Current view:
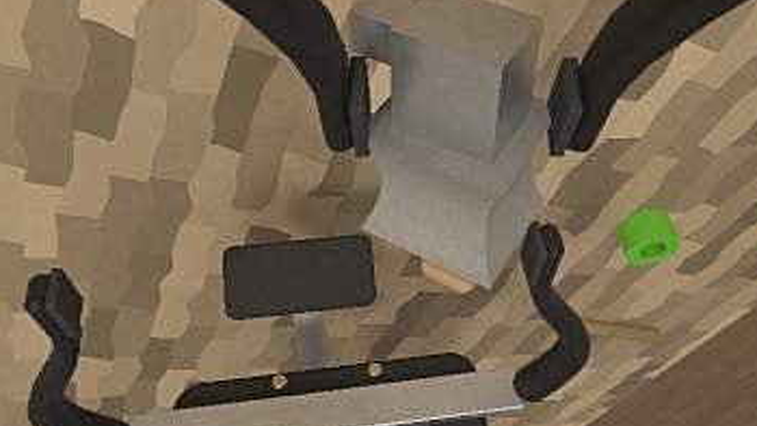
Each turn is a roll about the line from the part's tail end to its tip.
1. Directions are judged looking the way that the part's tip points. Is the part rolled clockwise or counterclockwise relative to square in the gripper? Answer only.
clockwise
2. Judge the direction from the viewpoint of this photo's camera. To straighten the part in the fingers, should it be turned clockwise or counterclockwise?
counterclockwise
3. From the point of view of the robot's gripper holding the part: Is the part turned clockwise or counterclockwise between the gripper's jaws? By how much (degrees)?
31° clockwise
